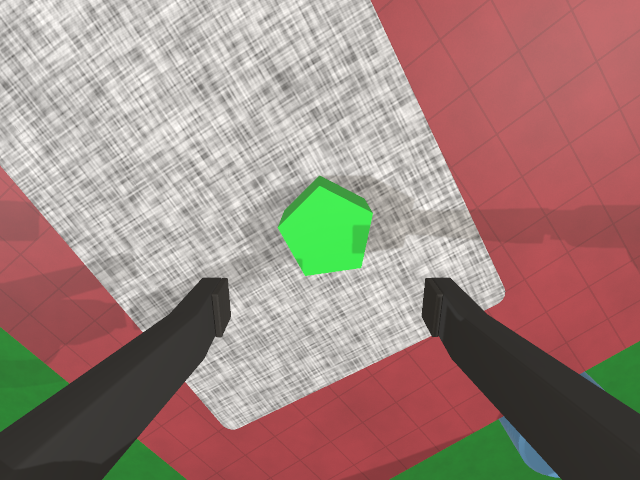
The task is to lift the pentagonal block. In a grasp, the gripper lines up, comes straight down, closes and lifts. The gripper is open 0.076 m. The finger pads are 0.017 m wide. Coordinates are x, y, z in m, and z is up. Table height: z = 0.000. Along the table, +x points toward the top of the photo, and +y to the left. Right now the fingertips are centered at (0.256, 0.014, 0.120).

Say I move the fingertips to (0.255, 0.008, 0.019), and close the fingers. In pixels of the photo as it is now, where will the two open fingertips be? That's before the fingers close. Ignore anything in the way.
(275, 228) and (389, 228)

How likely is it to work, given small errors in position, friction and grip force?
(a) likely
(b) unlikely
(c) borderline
a

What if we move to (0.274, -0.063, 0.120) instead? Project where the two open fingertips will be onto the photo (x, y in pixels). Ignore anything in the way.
(429, 254) and (630, 254)

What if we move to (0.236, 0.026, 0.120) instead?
(205, 341) and (390, 341)

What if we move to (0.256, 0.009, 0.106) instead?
(249, 282) and (425, 281)

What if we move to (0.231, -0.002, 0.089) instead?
(280, 312) and (432, 312)
